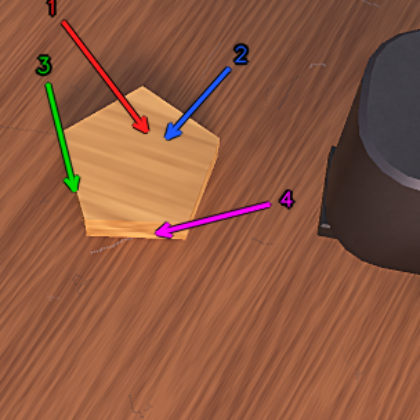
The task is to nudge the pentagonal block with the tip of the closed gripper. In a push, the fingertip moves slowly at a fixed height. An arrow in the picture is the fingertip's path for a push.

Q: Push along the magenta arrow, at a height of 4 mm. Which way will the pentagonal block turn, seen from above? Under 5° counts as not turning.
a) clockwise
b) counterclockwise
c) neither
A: a
